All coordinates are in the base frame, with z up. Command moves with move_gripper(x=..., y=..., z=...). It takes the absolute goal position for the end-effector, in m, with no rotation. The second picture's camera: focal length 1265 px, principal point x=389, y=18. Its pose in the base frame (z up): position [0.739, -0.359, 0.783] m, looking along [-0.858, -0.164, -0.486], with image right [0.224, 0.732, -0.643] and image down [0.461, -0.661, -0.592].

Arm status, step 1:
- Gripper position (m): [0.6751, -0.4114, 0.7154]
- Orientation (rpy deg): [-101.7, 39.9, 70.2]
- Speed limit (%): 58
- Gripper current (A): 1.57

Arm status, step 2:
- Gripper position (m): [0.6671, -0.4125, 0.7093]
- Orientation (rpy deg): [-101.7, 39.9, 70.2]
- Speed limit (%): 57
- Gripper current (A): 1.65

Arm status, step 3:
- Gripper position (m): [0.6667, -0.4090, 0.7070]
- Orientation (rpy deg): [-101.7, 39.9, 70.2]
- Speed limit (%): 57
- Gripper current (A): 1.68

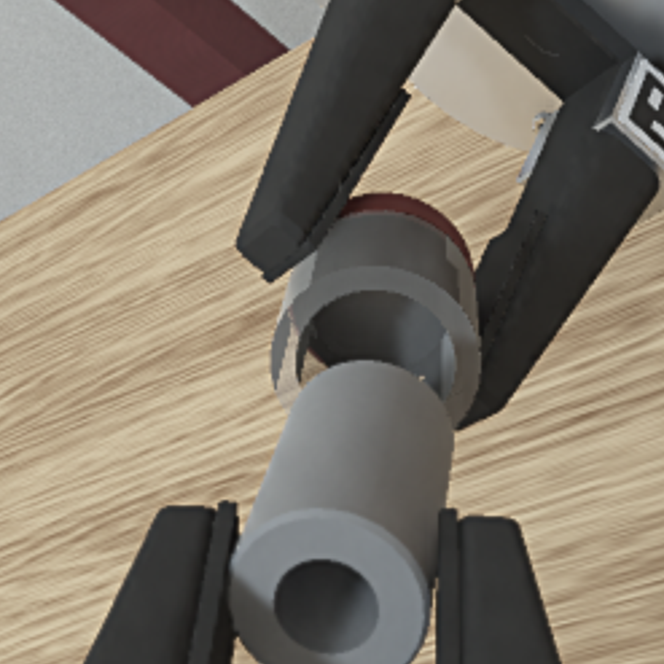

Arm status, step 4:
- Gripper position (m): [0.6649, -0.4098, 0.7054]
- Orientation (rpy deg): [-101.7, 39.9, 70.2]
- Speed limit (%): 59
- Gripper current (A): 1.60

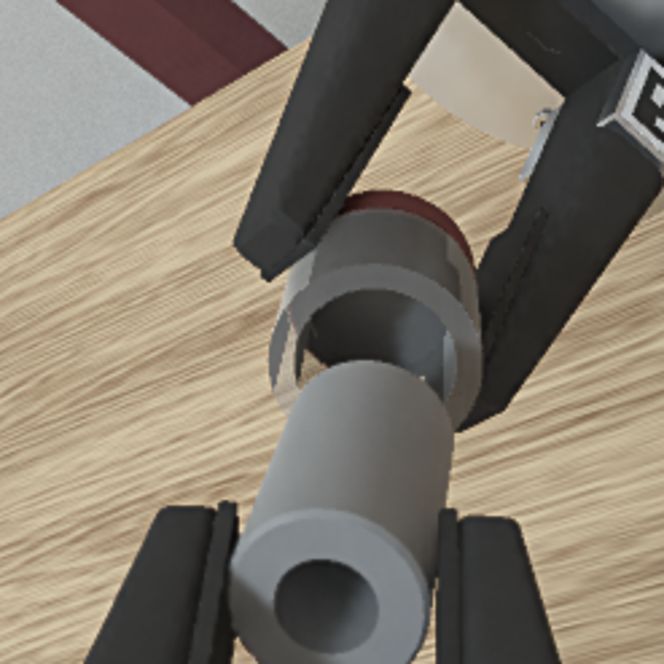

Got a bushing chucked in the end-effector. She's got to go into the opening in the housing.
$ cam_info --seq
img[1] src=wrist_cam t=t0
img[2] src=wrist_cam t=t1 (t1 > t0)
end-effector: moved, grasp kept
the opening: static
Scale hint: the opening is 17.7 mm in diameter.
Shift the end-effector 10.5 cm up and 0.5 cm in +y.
move_gripper(x=0.6649, y=-0.4048, z=0.8104)
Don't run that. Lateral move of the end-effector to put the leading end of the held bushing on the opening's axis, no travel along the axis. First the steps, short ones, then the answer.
Now at [0.6649, -0.4098, 0.7054]
Move by [-0.0006, 0.0014, 0.0014]
x: 0.6649 - 0.0006 = 0.6643
y: -0.4098 + 0.0014 = -0.4084
z: 0.7054 + 0.0014 = 0.7068
So: move_gripper(x=0.6643, y=-0.4084, z=0.7068)
